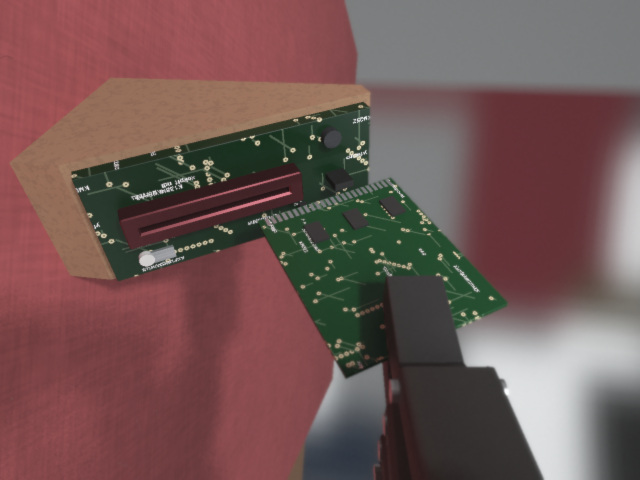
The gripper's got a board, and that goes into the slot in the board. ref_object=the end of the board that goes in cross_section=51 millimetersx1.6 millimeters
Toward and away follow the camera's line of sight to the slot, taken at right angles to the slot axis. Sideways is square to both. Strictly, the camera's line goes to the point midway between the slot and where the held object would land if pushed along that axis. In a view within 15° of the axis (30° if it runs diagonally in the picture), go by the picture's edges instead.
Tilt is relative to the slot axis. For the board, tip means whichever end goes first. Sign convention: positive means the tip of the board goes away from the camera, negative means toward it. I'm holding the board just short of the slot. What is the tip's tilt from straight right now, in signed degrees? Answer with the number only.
-5
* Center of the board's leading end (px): (326, 199)
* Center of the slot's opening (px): (218, 210)
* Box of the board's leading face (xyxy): [258, 177, 389, 223]
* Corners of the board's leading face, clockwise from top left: (258, 219), (389, 177), (388, 181), (259, 223)
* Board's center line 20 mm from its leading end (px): (354, 236)
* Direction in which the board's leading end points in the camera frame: [-0.43, -0.64, 0.63]
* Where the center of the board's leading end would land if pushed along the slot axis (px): (315, 184)
